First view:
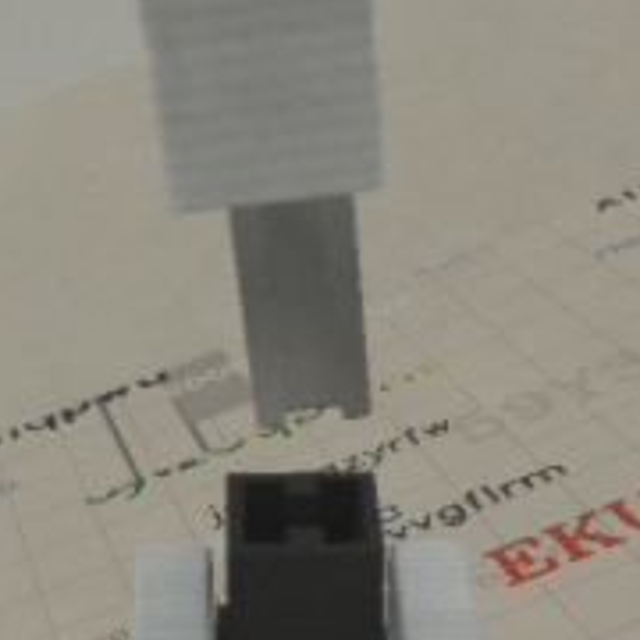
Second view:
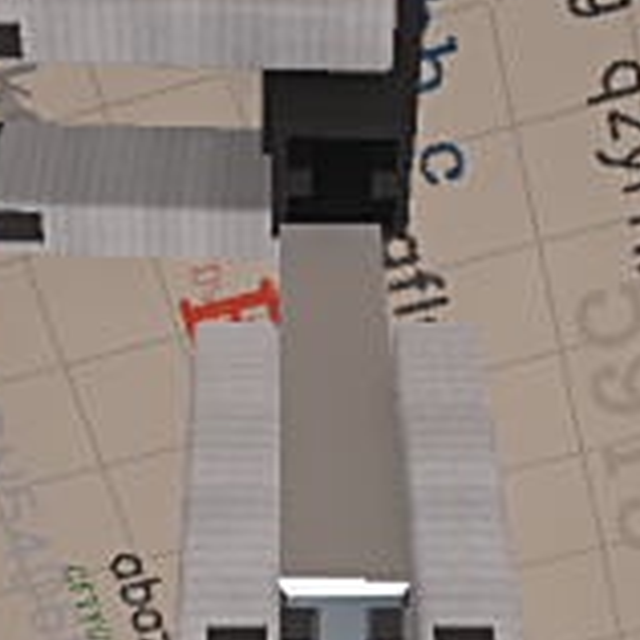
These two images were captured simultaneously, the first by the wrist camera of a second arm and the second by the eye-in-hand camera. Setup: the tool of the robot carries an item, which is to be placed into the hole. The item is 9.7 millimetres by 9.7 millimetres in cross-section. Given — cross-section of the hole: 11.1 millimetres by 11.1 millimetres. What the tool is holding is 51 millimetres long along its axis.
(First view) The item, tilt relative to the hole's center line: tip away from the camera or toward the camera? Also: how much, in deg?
Toward, 0.6°

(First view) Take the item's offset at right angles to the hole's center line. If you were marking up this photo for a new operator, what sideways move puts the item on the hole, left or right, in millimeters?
Left, 0.7 mm

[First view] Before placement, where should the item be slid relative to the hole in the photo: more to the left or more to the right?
It should be slid more to the left.

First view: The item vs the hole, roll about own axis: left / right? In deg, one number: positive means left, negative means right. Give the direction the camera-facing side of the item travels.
0.0

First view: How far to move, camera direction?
1.4 mm away from the camera.

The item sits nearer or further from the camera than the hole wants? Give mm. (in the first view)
Nearer, 1.4 mm.

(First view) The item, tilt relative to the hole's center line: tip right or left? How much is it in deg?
Right, 6.4°
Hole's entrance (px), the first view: (303, 509)
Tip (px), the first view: (312, 400)
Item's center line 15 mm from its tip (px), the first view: (294, 234)
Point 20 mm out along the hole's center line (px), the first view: (305, 307)
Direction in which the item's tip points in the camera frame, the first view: [0.12, 0.79, 0.60]
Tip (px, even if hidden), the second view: (328, 264)
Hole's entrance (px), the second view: (341, 184)
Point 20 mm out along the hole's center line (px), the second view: (343, 313)
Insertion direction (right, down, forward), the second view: [0.02, -0.73, 0.68]
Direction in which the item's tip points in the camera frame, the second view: [0.01, -0.65, 0.76]
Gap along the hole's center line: 12.0 mm
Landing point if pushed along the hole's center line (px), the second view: (327, 189)
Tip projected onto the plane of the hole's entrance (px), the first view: (310, 517)

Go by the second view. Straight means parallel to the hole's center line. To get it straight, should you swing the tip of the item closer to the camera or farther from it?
closer

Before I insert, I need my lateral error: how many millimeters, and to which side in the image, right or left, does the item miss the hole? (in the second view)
1.4 mm, left

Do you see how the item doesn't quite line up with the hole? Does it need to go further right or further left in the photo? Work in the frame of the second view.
It needs to go further right.
